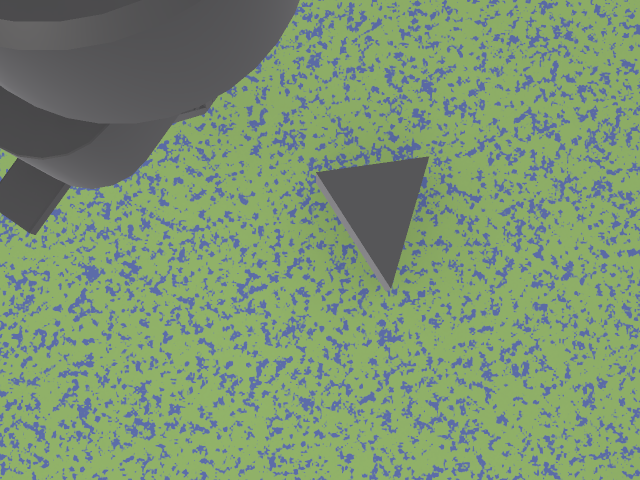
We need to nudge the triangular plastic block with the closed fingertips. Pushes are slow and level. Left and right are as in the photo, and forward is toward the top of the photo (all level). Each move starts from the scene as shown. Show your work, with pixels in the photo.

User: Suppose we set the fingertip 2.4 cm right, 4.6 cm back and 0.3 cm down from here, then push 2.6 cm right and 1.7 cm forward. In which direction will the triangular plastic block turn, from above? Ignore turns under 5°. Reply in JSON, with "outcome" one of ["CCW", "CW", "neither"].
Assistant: Center of mass: (376, 210)
Path: (276, 239) to (357, 188)
Looking along the push, its line passes 0.9 cm left of the center of mass.
Pushing on the left turns it clockwise.
Answer: {"outcome": "CW"}

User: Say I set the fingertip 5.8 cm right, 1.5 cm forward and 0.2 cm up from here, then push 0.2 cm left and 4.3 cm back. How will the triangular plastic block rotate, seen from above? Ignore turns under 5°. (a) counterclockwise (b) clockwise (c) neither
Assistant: Center of mass: (376, 210)
Path: (382, 47) to (377, 182)
The line of the push goes through the center of mass.
That leaves almost no lever to turn it.
Answer: c

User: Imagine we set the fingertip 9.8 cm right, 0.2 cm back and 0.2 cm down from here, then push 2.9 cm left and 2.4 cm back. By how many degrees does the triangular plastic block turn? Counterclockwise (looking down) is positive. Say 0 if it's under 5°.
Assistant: Center of mass: (376, 210)
Path: (505, 104) to (415, 178)
The line of the push goes through the center of mass.
That leaves almost no lever to turn it.
Answer: 0
